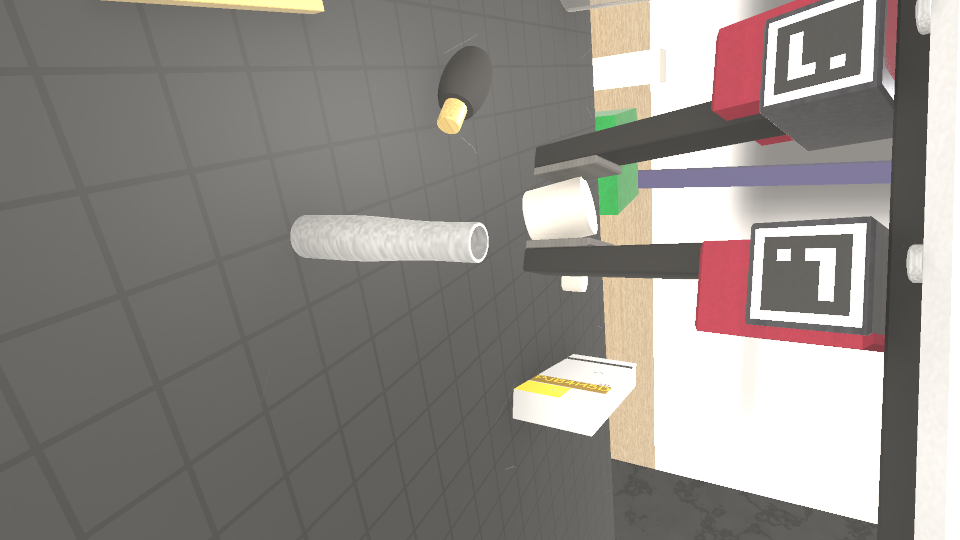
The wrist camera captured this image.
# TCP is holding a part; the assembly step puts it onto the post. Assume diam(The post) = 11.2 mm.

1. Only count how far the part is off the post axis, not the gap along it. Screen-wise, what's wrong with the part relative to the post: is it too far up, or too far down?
It's too far up on the screen.
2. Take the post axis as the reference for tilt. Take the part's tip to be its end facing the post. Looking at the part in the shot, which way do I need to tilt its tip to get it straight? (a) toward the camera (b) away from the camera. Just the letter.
b
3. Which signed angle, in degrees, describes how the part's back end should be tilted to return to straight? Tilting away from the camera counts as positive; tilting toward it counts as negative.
-6°
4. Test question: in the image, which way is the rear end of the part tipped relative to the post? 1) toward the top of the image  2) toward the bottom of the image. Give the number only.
1
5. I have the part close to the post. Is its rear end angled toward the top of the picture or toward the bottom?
Top
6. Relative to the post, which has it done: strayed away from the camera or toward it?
away
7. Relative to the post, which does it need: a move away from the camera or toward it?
toward
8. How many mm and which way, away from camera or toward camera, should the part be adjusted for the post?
13.7 mm toward the camera.
